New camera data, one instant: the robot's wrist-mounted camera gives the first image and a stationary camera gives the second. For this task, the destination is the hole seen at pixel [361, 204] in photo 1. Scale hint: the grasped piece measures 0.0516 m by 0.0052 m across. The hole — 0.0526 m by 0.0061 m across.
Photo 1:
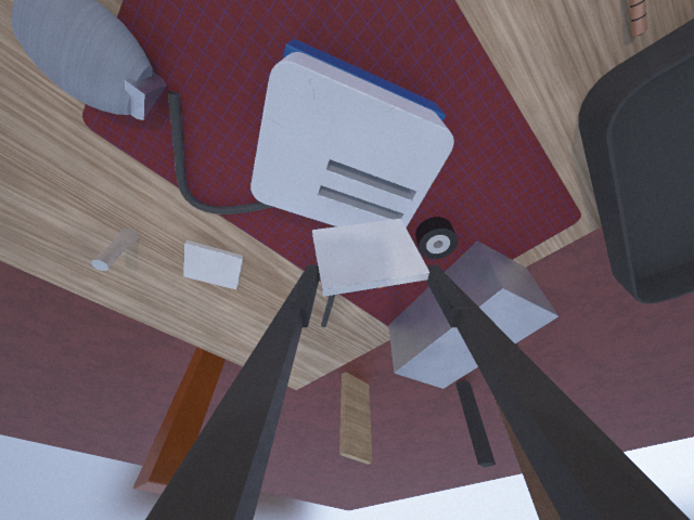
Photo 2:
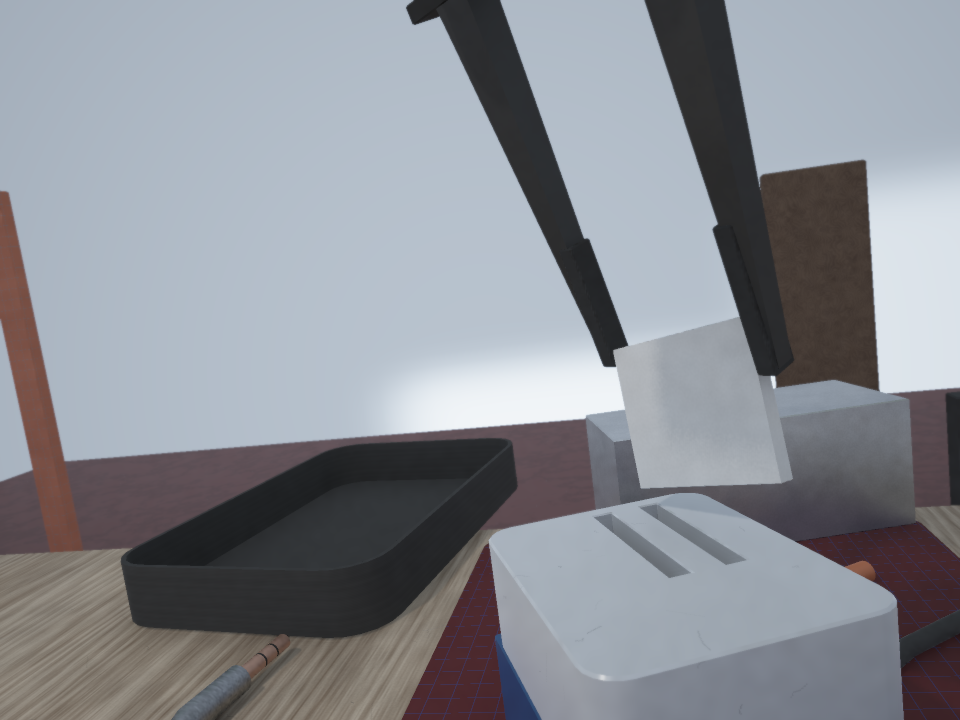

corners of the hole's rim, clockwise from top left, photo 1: [320, 185], [404, 214], [399, 222], [317, 194]
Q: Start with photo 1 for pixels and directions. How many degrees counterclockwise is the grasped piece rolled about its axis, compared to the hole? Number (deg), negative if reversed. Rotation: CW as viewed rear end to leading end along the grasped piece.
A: 22
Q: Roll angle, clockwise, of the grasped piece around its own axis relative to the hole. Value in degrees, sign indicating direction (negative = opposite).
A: -22
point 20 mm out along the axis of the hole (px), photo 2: [680, 463]
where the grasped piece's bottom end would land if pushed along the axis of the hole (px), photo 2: [713, 523]
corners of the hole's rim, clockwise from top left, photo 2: [639, 506], [656, 502], [747, 559], [726, 564]
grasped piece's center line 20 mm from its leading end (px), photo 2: [695, 417]
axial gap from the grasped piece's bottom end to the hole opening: 12.0 mm
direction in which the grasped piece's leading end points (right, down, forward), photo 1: [-0.20, -0.68, 0.70]
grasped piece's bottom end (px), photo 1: [357, 227]
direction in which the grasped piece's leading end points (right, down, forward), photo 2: [0.19, 0.98, -0.07]
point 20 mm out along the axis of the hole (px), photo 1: [362, 223]
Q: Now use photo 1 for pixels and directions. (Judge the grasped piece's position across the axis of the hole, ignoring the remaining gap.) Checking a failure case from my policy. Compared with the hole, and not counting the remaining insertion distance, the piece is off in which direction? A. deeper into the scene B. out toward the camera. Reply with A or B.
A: A
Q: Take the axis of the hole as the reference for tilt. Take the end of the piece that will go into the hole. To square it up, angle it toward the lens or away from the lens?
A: Away from the lens
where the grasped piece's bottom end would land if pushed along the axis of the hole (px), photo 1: [356, 216]
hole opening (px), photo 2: [687, 529]
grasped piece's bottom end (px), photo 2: [710, 484]
